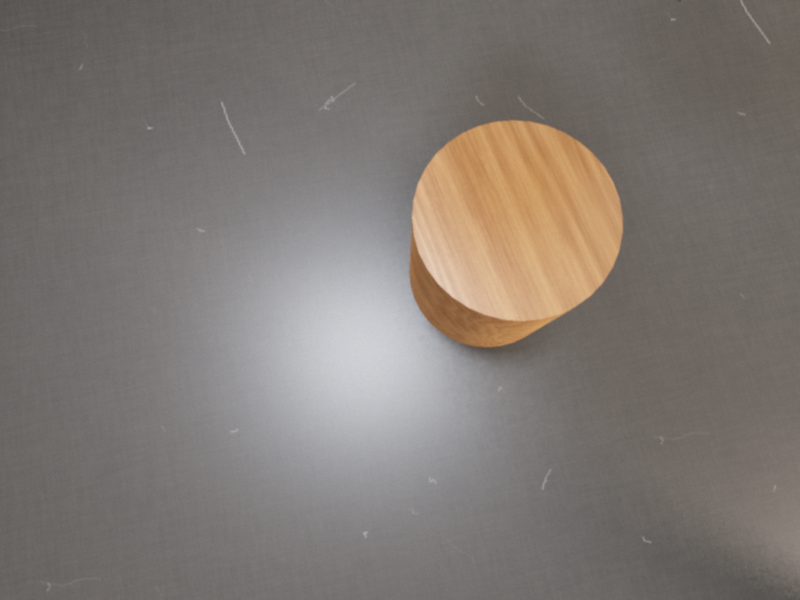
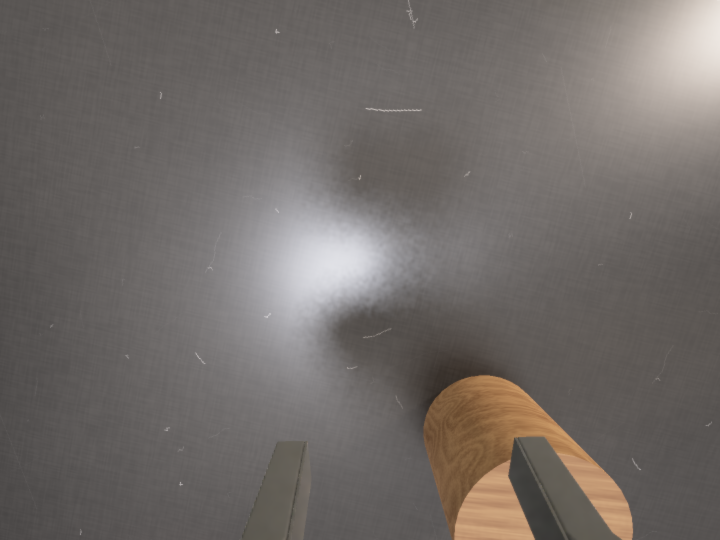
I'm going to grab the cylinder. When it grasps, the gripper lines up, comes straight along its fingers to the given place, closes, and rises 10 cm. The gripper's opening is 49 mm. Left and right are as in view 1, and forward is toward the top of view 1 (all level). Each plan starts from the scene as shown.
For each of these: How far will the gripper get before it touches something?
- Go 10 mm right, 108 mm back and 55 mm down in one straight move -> About 88 mm
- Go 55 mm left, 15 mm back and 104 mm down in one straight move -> About 62 mm
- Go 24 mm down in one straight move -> All the way
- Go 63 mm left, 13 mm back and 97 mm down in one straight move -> About 65 mm
